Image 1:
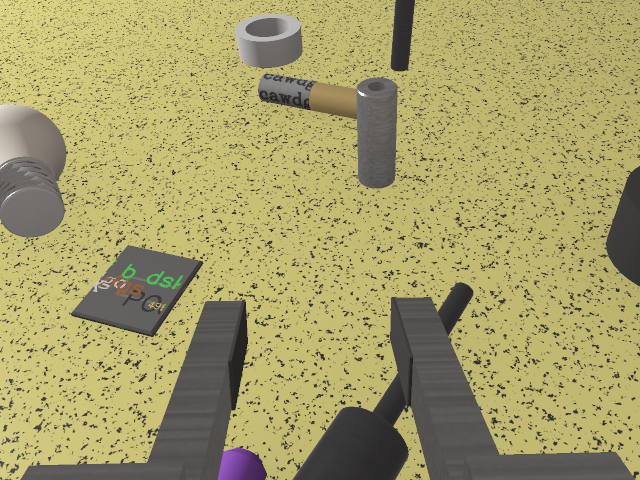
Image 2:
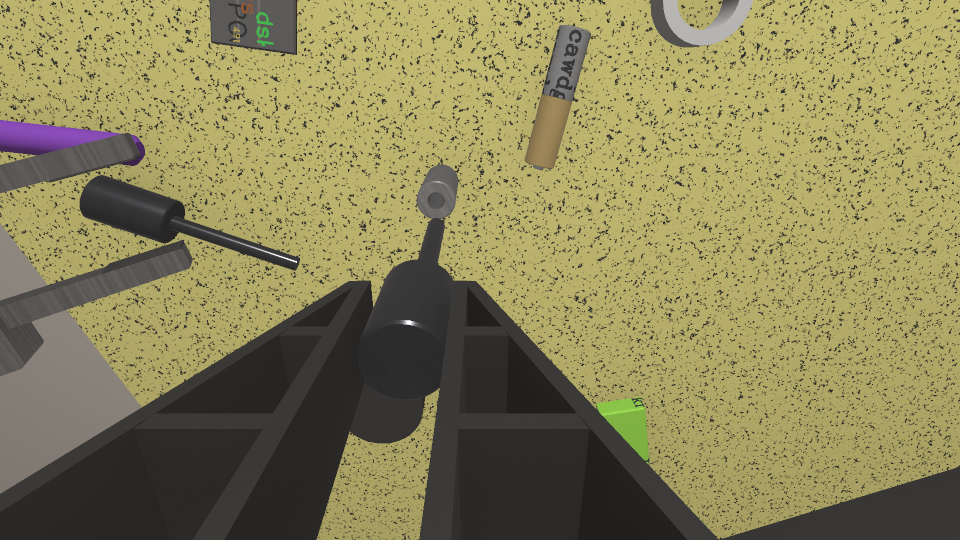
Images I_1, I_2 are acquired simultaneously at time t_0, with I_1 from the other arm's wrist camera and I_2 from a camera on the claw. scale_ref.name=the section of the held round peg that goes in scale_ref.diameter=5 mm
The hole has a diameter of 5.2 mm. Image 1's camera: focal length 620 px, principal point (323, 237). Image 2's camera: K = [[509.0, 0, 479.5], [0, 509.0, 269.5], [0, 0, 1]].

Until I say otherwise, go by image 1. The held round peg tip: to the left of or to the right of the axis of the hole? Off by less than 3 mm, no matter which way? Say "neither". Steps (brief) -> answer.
Leading end at (399, 67), hole at (377, 86)
Gap along the axis ≈ 6.2 mm
Pushed straight in, it lands at (398, 87)
Its miss has a component of 21.8 px to the right
Scale that way ≈ 3.54 px/mm
Offset = 21.8 / 3.54 = 6.2 mm
Final answer: right

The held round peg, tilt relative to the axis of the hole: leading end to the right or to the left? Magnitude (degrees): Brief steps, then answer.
Leading end at (399, 67)
10 mm back along its center line: (402, 32)
If it were straight, that would be at (400, 32)
The difference has a component of 2.0 px to the right
At about 3.79 px/mm, that's 2.0 / 3.79 = 0.5 mm
Its rear end leans asin(0.5 / 10) = 3° that way, so its leading end points to the left
Final answer: 3° left

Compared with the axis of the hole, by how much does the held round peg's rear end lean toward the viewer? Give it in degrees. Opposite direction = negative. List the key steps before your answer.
If it were straight, the held round peg would be seen about 63° from end-on
It's seen about 62° from end-on
Its rear end leans 63 - 62 = 1° toward the viewer, so its leading end points away from the viewer
Final answer: 1

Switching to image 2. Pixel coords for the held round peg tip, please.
(436, 226)

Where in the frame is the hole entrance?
(436, 200)

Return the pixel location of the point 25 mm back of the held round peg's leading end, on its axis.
(428, 258)

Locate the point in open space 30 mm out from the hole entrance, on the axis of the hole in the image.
(428, 227)

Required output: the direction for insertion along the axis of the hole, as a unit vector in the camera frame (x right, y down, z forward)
[-0.02, -0.35, 0.94]

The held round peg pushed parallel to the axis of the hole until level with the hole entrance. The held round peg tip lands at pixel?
(437, 220)

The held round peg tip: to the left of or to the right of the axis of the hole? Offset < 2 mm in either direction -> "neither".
neither

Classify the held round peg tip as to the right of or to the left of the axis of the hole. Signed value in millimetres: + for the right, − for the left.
0.3
